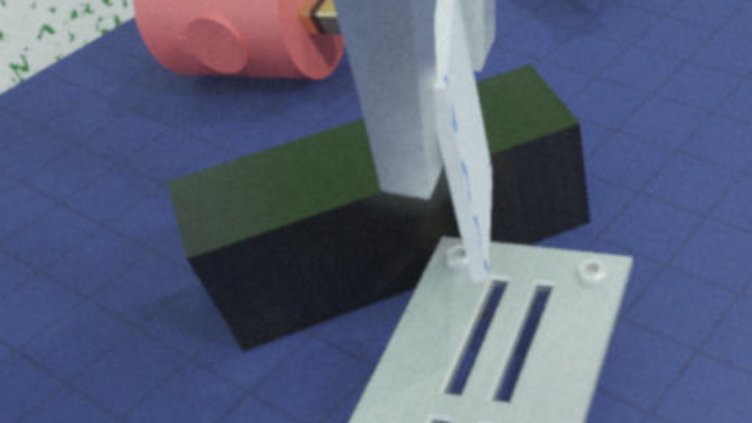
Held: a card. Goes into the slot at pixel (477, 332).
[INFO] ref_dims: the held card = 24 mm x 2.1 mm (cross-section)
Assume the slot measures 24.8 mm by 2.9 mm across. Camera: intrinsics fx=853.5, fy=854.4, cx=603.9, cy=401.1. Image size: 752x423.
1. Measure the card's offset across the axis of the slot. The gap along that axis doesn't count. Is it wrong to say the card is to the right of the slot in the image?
No
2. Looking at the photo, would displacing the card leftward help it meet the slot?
Yes
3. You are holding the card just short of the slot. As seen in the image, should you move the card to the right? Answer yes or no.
No
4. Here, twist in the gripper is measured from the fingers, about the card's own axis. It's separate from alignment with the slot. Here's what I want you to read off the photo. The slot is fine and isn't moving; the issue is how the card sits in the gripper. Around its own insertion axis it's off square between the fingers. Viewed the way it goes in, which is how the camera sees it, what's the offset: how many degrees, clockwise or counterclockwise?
12 degrees counterclockwise
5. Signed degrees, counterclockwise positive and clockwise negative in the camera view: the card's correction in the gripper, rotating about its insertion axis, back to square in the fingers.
-12°
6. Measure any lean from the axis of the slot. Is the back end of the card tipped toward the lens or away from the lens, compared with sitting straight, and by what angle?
Toward the lens, 3°
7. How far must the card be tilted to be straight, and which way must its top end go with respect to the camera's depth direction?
3 degrees, top end away from the camera
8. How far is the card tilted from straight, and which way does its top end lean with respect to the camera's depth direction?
3 degrees, top end toward the camera
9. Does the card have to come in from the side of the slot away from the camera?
Yes
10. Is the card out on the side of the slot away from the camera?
Yes
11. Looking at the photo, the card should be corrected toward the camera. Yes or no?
Yes
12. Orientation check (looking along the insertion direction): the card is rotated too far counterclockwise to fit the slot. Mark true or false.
True
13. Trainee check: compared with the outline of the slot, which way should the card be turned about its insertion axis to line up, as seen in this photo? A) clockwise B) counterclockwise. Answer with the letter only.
A
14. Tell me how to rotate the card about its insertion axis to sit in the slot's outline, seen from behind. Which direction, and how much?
Clockwise, 16 degrees
